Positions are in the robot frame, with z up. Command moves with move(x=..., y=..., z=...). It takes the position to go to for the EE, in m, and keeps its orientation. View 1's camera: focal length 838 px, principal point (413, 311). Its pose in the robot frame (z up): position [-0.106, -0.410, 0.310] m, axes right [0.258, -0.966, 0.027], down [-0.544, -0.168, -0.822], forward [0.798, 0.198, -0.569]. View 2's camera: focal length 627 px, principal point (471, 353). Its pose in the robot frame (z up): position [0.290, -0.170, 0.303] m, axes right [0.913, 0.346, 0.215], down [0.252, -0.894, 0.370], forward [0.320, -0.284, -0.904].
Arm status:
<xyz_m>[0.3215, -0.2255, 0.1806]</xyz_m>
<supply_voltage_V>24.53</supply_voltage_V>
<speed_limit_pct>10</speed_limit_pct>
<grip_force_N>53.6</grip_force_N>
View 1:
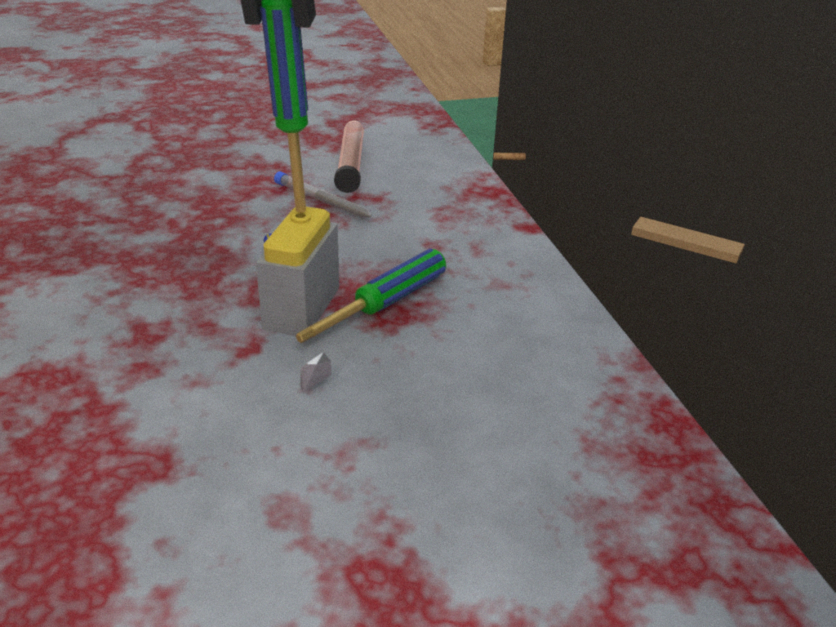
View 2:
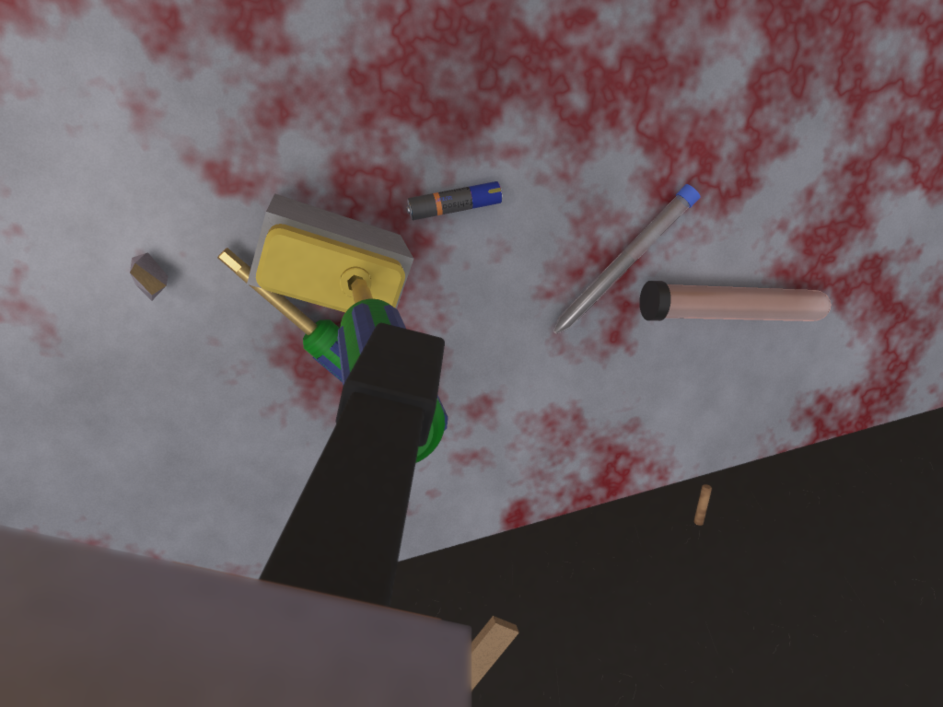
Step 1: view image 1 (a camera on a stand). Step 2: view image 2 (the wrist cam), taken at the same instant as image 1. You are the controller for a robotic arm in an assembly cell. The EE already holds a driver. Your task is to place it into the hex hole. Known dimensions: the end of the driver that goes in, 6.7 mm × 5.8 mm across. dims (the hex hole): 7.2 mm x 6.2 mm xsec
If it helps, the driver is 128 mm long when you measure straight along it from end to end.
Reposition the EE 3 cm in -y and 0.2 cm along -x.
move(x=0.3195, y=-0.2555, z=0.1806)
